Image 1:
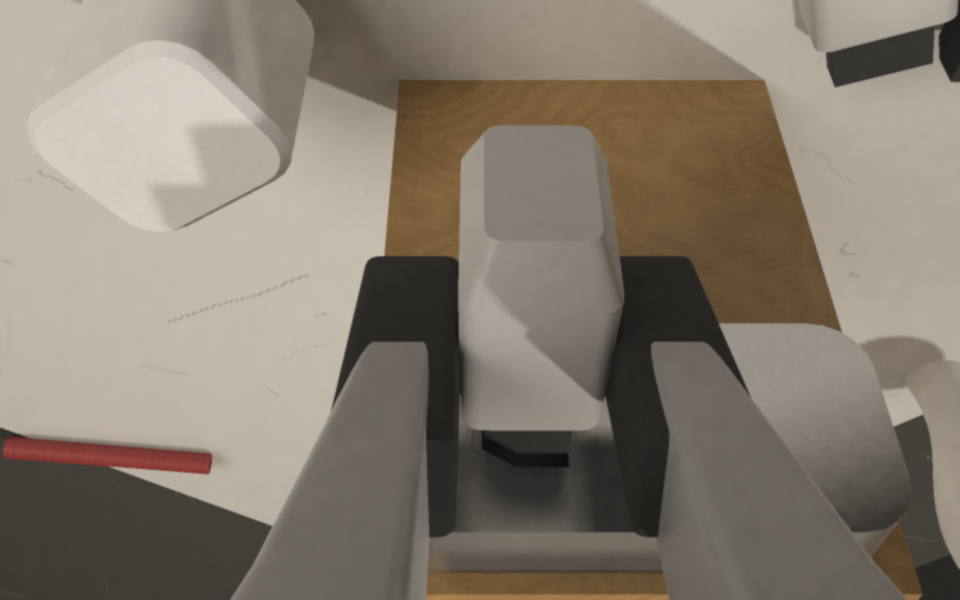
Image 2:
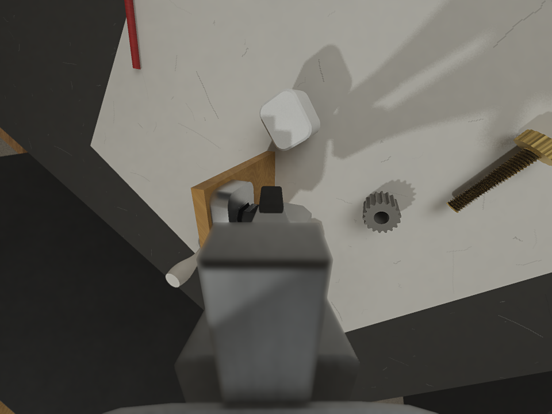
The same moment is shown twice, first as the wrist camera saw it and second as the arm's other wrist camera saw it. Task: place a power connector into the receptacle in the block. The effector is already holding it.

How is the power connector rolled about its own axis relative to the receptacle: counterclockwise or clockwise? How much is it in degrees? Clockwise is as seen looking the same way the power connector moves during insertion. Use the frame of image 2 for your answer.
0 degrees
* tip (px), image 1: [524, 397]
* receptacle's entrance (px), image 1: [523, 409]
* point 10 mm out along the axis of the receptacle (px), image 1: [526, 362]
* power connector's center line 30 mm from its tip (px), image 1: [537, 229]
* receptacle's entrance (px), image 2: [244, 213]
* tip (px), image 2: [248, 214]
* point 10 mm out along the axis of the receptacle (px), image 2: [259, 216]
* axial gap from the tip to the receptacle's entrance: 0.25 cm
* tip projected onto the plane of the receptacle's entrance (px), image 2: [244, 213]
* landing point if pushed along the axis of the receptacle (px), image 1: [523, 408]
